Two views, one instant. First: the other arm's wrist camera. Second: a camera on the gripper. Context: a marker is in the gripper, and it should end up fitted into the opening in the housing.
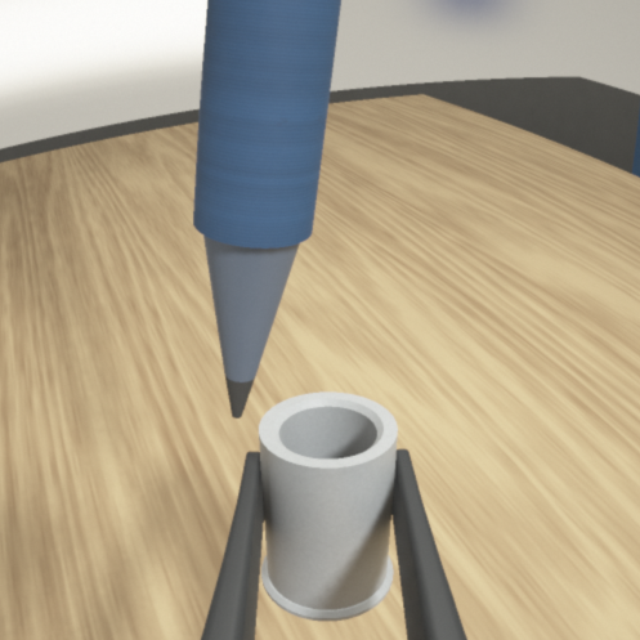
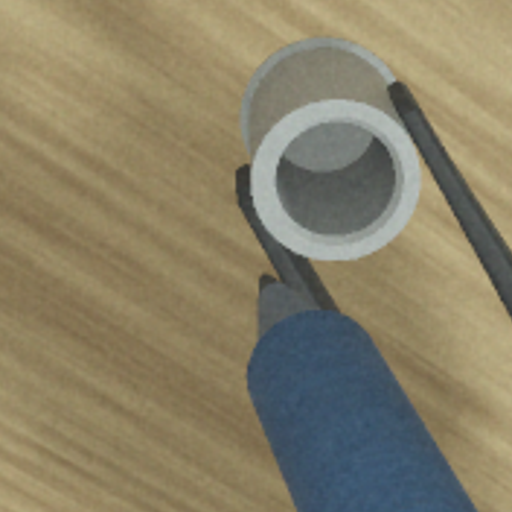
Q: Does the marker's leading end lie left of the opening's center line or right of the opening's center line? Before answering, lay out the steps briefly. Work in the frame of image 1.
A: Leading end at (236, 415), opening at (328, 426)
Gap along the axis ≈ 6.9 mm
Pushed straight in, it lands at (239, 446)
Its miss has a component of 89.6 px left
Scale that way ≈ 5.15 px/mm
Offset = 89.6 / 5.15 = 17.4 mm
Answer: Left
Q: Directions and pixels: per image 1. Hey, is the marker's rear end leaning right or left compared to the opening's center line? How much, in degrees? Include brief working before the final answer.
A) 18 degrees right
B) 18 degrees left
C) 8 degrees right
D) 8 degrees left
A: Leading end at (236, 415)
50 mm back along its center line: (259, 149)
If it were straight, that would be at (217, 143)
The difference has a component of 43.3 px right
At about 6.49 px/mm, that's 43.3 / 6.49 = 6.7 mm
Its rear end leans asin(6.7 / 50) = 8° that way, so its leading end points left
Answer: C
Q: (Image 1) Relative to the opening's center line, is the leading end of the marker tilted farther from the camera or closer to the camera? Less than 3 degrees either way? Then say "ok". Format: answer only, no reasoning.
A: Farther
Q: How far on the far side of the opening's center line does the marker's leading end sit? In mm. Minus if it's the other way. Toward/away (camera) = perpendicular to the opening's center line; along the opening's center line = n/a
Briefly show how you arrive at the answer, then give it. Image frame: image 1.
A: Image 1: leading end at (236, 415), opening at (328, 426)
Image 2: leading end at (265, 278), opening at (336, 181)
Let g be the gap along the axis, d the offset away from image 1's camera, and s the offset to the right in image 1
s ≈ -17.4 mm
In image 1 it looks 2.1 mm out along the axis: 0.84 g + 0.54 d + 0.04 s = 2.1
In image 2 it looks 12.9 mm out along the axis: 0.31 g - 0.89 d - 0.34 s = 12.9
Solving: g = 6.8 mm, d = -5.5 mm
Answer: -5.5
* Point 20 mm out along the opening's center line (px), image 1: (327, 335)
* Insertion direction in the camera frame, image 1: [0.04, 0.87, 0.49]
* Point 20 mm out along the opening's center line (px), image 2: (344, 221)
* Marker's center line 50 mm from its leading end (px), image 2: (332, 410)
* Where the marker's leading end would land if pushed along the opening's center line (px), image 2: (264, 263)
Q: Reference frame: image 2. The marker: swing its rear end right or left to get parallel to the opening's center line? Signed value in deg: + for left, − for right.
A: 9
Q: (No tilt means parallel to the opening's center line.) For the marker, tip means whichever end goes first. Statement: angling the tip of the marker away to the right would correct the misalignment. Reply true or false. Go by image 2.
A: true
